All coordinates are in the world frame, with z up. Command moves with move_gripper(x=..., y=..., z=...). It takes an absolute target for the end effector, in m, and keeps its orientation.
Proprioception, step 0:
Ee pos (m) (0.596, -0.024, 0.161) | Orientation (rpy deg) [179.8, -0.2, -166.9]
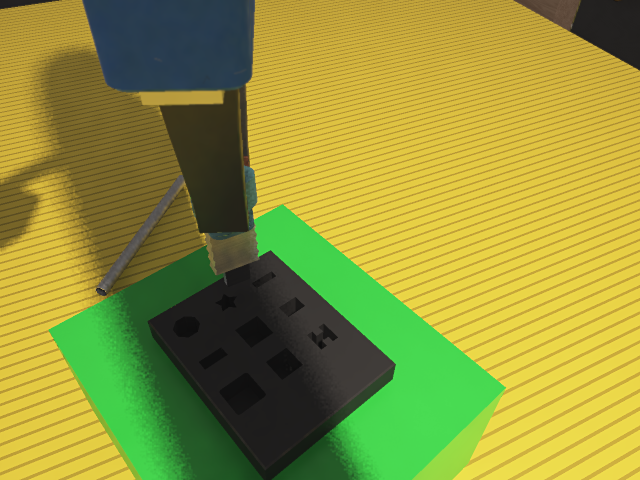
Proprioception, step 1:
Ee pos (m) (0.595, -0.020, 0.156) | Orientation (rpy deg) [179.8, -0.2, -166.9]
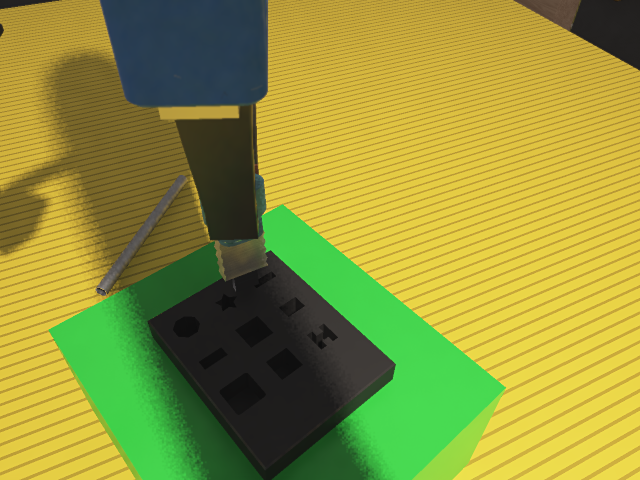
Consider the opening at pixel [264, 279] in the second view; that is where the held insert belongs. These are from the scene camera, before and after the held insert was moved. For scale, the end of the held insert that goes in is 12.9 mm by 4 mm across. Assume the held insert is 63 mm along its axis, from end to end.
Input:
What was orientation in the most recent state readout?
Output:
[179.8, -0.2, -166.9]
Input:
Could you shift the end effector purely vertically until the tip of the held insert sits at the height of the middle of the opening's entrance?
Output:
move_gripper(x=0.595, y=-0.020, z=0.154)
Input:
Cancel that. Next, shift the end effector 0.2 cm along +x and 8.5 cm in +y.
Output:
move_gripper(x=0.597, y=0.065, z=0.156)
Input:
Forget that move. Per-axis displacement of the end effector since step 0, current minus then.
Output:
(-0.001, 0.004, -0.005)
